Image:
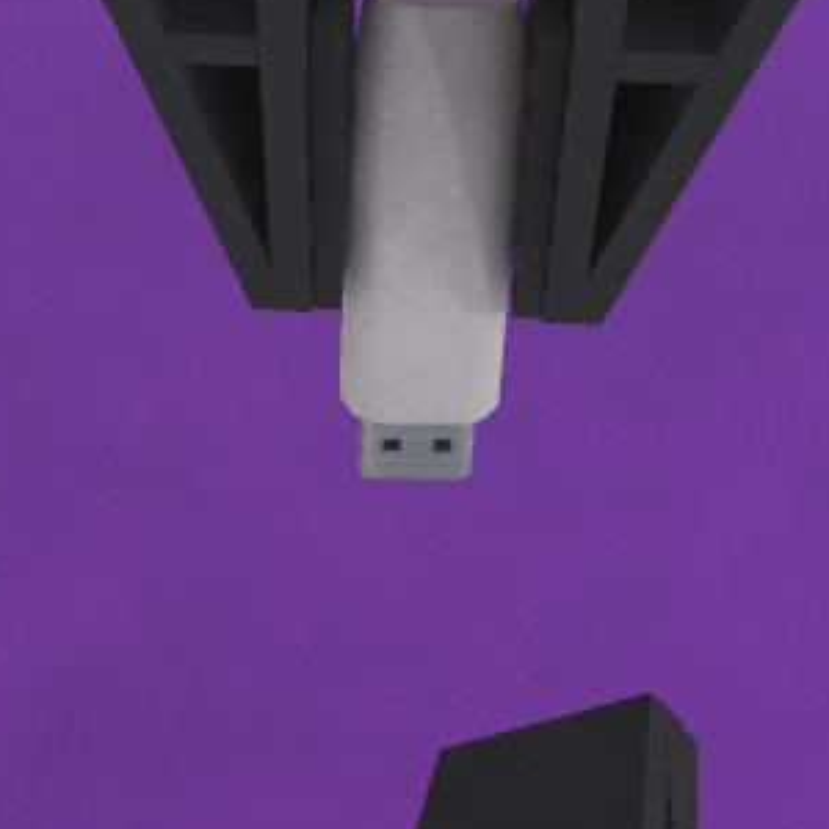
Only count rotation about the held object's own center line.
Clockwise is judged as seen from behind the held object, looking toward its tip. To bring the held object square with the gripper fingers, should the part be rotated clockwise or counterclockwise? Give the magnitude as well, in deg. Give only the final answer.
Clockwise, 5°
